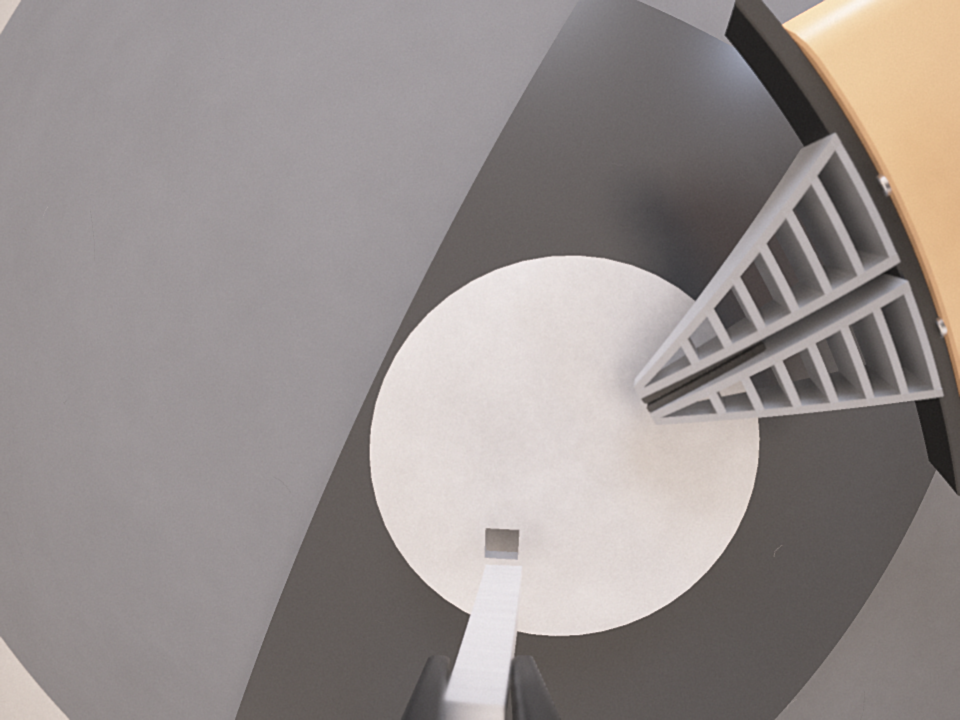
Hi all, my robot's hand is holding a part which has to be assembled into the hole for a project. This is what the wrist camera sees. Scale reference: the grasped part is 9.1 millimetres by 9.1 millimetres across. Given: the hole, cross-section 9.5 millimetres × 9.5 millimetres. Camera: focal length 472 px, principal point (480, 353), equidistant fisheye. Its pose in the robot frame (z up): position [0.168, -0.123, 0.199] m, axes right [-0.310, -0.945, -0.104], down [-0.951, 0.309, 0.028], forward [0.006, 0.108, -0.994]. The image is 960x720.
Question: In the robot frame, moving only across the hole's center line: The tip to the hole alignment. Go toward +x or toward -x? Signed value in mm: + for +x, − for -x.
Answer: 5

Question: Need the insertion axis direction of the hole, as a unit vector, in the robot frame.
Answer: [0.00, 0.00, -1.00]

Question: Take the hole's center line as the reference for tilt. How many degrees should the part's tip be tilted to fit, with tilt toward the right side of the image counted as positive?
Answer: -2°

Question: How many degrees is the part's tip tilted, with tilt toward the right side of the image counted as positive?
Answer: 2°

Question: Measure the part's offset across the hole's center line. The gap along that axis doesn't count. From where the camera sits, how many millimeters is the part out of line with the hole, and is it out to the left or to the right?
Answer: 2 mm, to the right

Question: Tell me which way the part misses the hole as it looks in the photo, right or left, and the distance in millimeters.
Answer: Right, 2 millimeters

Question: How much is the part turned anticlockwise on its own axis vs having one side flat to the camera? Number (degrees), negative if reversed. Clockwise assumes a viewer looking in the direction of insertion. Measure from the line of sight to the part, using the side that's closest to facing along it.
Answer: 8

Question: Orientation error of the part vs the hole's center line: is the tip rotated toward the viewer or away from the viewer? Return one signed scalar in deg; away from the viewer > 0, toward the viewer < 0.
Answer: 3

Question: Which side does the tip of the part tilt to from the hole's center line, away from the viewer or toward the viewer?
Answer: Away

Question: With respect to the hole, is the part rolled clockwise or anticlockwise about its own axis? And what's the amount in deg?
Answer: Anticlockwise, 2°

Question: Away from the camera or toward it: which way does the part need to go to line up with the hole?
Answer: toward

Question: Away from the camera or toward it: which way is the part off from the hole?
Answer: away
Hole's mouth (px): (501, 544)
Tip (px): (503, 581)
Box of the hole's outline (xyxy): [484, 527, 519, 559]
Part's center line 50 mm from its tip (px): (477, 706)
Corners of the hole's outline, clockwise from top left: (485, 527), (519, 529), (517, 559), (484, 557)
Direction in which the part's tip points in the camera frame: [0.13, 0.02, 0.99]
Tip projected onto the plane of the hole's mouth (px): (506, 558)
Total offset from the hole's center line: 5 mm
